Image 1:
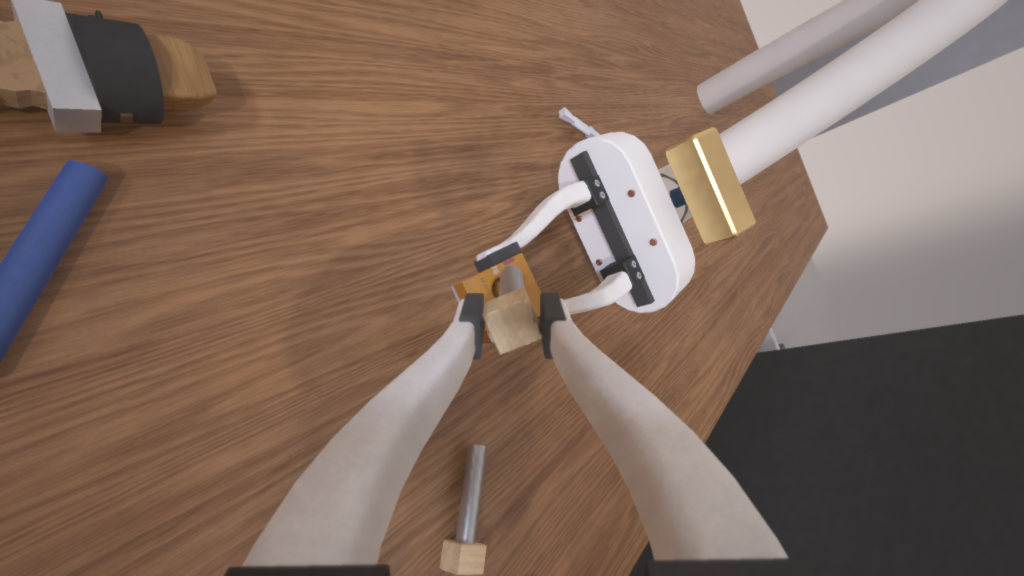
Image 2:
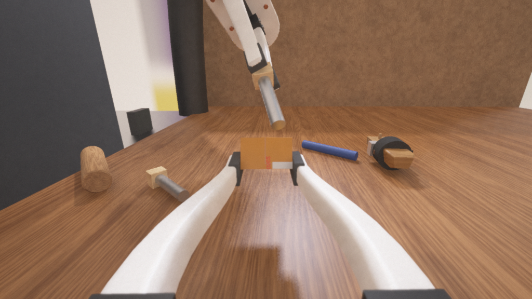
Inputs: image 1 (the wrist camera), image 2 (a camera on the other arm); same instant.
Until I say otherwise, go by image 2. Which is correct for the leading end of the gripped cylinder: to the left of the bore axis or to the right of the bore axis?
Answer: Right
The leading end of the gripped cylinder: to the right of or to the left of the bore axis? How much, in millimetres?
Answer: Right, 4.3 mm
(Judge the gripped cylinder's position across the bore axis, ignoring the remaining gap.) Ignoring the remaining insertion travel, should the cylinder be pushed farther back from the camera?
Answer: Yes.
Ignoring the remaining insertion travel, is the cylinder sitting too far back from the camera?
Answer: No.
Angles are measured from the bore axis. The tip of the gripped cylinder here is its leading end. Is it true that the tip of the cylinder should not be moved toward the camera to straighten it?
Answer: Yes
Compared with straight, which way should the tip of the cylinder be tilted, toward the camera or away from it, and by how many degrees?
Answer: Away from the camera, 31°
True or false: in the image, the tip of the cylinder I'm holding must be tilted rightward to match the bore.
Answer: False
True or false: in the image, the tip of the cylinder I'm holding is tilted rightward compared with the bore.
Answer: True
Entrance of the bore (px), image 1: (504, 288)
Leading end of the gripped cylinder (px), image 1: (511, 276)
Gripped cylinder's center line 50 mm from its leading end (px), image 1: (512, 321)
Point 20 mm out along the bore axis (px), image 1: (523, 283)
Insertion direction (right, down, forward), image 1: [-0.40, 0.11, 0.91]
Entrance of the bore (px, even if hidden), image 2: (271, 139)
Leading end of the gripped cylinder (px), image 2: (278, 125)
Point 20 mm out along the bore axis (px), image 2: (271, 108)
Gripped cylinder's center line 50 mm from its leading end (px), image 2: (262, 75)
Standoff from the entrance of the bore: 9.0 mm
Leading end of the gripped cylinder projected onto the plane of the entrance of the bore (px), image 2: (278, 139)
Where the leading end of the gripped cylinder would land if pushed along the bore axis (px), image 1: (503, 278)
